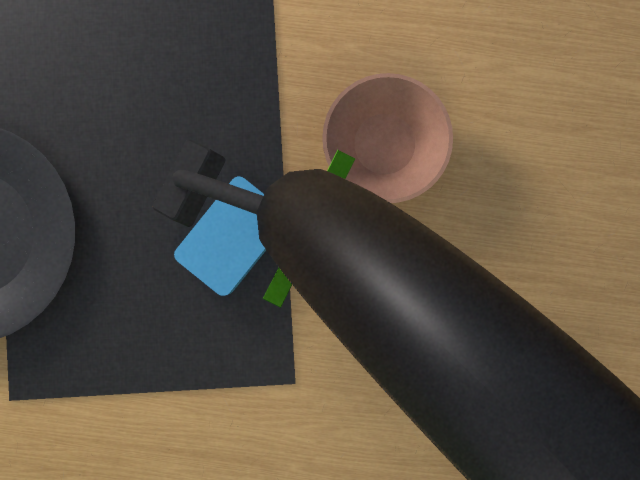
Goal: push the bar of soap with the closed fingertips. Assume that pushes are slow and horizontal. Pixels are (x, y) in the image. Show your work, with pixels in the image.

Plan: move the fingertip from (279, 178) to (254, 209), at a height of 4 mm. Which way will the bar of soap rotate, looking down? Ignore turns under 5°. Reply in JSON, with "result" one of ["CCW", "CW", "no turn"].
Center of mass: (232, 236)
Looking along the push, its line passes 1 mm right of the center of mass.
That leaves almost no lever to turn it.
Answer: {"result": "no turn"}
